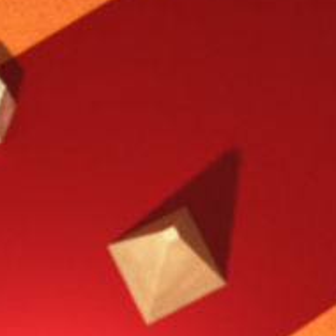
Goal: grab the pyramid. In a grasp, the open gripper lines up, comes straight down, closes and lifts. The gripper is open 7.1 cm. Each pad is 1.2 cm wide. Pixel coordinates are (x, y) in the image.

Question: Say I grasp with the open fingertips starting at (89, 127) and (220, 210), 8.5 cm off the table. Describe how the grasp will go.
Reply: The fingers miss it, and close on air.
